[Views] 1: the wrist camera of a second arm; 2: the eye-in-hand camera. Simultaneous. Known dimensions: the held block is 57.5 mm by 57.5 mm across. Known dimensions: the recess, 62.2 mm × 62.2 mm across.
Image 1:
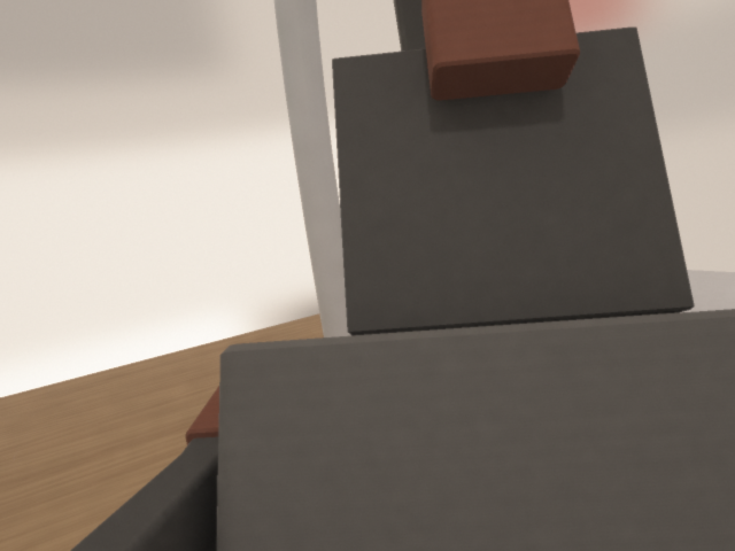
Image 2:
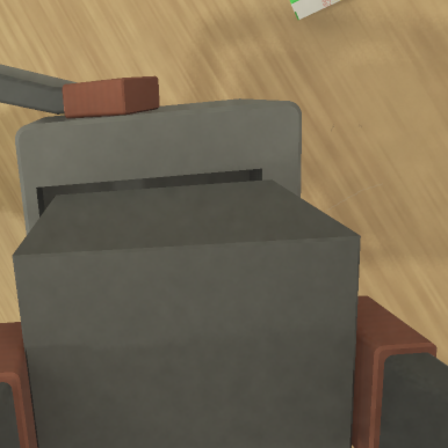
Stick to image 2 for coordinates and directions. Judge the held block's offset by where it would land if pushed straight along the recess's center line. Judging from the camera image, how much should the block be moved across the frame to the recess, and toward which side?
3.2 mm toward the left

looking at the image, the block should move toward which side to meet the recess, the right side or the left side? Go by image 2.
the left side

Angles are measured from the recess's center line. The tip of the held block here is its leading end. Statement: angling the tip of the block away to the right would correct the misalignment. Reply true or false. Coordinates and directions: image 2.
false

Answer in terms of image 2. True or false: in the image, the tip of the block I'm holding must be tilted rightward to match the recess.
False
